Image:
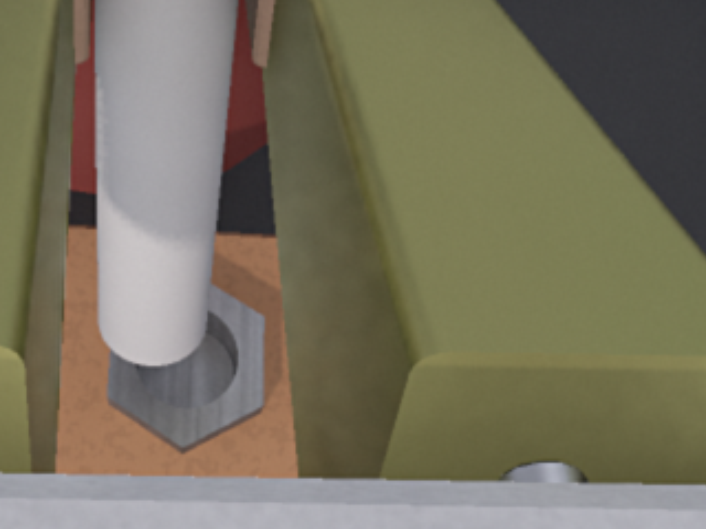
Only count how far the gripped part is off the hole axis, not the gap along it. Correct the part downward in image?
Yes

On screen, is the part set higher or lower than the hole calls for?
higher

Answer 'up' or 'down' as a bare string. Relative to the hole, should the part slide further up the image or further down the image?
down

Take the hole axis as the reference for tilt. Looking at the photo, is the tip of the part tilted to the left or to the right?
To the left.

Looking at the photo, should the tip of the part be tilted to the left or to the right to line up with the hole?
To the right.

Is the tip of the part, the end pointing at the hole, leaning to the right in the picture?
No

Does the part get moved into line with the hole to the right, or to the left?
right

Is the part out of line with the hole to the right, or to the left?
left

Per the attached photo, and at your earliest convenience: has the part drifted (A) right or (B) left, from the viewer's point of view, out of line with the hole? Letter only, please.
B

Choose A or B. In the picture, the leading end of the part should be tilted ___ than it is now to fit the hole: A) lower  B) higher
B

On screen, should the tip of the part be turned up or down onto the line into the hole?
up
